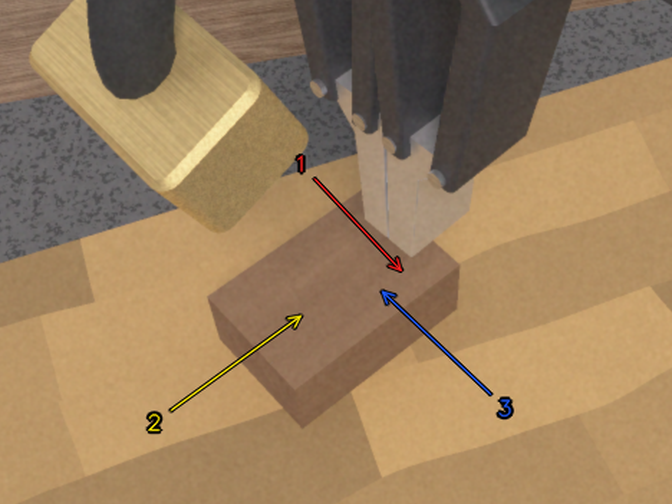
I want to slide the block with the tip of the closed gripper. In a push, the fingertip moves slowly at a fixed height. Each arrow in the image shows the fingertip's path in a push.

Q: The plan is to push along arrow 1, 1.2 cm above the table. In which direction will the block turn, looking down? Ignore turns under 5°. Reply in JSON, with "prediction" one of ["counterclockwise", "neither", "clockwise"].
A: {"prediction": "clockwise"}
